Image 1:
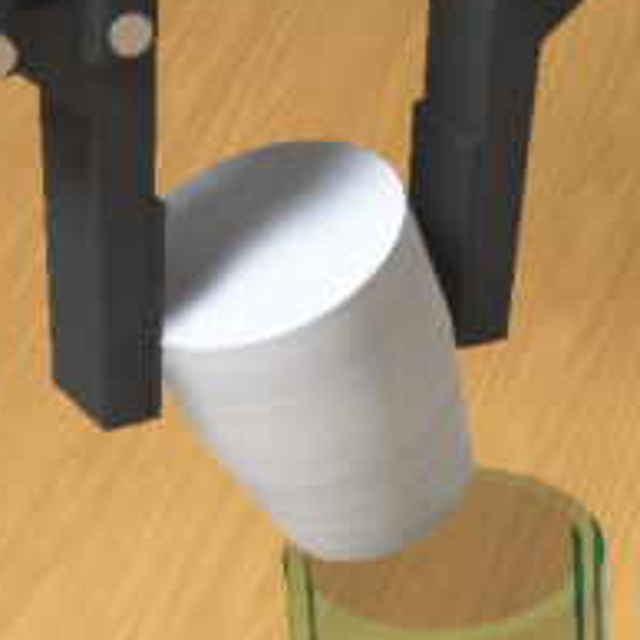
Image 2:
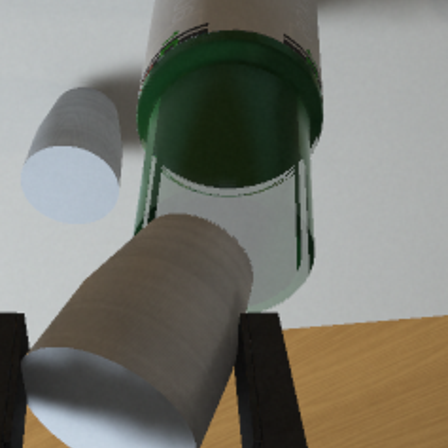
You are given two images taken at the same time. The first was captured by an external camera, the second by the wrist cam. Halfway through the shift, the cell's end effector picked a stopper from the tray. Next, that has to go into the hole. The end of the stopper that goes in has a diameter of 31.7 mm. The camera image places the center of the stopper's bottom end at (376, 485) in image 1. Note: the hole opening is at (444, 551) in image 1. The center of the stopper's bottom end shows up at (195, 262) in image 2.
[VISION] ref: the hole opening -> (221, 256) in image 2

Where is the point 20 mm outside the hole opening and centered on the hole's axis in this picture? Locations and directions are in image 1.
(438, 408)
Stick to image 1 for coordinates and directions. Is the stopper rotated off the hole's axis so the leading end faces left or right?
Right
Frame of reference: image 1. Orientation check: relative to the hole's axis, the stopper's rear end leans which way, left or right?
Left
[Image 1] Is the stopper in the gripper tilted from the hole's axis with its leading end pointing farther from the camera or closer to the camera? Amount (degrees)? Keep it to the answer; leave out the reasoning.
Farther, 10.4°
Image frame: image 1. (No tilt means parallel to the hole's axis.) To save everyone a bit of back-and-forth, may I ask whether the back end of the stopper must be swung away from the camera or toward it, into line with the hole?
Away
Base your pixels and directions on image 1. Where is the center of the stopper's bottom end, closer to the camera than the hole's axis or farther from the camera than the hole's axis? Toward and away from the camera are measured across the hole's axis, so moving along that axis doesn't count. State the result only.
Farther
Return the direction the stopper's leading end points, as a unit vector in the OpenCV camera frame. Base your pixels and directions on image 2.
[0.43, -0.72, 0.55]
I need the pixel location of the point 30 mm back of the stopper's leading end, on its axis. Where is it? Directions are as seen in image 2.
(129, 374)
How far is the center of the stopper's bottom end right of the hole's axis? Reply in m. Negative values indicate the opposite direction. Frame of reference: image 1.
-0.008
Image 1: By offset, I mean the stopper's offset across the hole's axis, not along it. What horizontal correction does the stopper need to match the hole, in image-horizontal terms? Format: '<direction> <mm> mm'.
right 8 mm
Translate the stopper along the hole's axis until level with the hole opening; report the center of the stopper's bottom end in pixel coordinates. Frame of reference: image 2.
(197, 233)
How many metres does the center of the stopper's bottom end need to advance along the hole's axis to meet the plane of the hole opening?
0.008 m
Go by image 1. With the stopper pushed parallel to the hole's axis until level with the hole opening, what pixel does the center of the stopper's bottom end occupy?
(379, 542)
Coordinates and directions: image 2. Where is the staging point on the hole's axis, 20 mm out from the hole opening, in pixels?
(217, 330)
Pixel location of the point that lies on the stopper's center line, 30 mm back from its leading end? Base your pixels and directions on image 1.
(289, 304)
